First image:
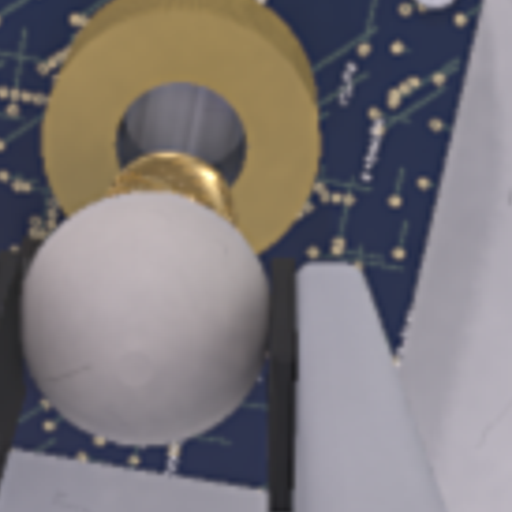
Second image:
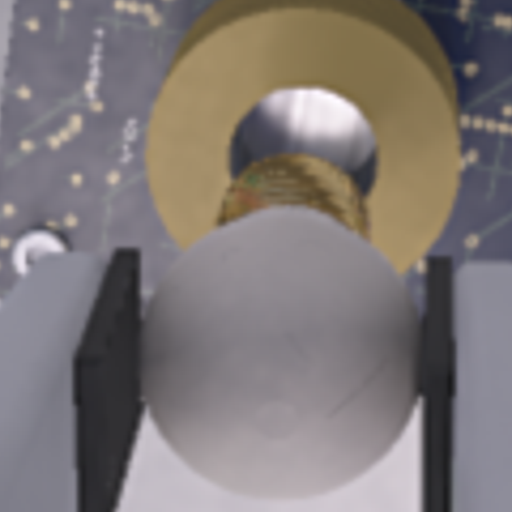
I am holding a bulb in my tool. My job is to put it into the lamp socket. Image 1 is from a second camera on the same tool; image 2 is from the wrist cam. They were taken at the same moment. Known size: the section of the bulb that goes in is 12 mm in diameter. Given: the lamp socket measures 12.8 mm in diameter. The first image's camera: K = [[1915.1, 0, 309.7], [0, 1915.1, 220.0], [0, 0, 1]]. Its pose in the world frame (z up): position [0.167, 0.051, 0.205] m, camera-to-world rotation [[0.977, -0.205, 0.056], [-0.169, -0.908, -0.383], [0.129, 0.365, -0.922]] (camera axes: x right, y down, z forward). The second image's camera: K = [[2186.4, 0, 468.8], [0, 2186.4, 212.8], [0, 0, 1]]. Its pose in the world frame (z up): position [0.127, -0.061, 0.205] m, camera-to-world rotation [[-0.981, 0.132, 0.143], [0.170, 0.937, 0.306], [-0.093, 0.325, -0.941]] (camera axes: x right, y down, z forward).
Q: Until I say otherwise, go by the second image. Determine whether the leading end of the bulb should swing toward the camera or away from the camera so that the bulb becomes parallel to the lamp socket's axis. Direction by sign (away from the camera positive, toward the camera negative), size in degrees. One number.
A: 1
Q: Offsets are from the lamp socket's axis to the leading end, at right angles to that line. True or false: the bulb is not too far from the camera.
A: True
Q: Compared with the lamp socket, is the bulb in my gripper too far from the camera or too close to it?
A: It's too close to the camera.
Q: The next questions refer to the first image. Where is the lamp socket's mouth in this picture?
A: [181, 146]
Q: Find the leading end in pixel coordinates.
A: [170, 213]
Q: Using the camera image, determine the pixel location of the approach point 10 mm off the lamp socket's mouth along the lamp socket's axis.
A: [176, 180]
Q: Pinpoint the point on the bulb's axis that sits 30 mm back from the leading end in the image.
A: [139, 346]
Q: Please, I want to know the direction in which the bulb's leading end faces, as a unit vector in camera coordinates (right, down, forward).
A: [0.01, -0.33, 0.94]
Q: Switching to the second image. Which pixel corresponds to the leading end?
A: [293, 222]
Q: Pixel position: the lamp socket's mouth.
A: [303, 160]
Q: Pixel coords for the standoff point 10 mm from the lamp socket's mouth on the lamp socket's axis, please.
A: [296, 201]
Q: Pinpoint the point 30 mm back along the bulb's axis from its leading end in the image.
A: [279, 392]
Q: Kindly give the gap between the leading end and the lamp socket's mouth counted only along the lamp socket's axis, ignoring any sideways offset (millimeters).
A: 17 mm
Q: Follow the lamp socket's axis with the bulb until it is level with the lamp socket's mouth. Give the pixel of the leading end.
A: [305, 152]
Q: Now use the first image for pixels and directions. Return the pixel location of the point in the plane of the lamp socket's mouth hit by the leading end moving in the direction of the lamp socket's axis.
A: [179, 153]
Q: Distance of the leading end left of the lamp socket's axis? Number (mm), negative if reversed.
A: 0
